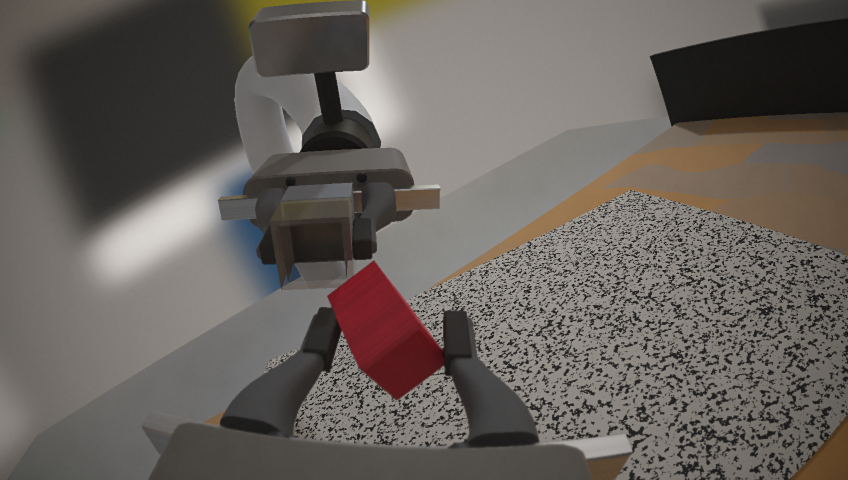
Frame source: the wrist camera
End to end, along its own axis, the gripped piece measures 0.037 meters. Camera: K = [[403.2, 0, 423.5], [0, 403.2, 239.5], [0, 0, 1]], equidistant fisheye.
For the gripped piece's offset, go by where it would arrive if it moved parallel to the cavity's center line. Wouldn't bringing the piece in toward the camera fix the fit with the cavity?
Yes

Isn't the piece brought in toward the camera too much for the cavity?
No

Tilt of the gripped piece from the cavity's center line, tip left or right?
Left

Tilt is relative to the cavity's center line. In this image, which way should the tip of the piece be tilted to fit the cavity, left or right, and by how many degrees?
Right, 17 degrees

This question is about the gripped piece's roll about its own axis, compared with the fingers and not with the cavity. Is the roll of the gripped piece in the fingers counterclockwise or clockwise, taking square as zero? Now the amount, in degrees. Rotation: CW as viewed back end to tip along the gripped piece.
30° counterclockwise

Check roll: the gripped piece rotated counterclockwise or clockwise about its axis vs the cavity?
Counterclockwise

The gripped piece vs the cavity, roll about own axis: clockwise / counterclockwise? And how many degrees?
30° counterclockwise

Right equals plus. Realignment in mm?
-18.8 mm
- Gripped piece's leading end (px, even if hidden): (365, 295)
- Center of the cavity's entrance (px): (313, 255)
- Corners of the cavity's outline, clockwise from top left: (278, 228), (341, 224), (346, 280), (287, 283)
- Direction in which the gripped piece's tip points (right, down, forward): [-0.42, -0.40, 0.82]
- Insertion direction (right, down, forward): [-0.14, -0.43, 0.89]
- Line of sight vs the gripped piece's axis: 36°
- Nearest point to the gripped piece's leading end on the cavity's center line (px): (309, 270)
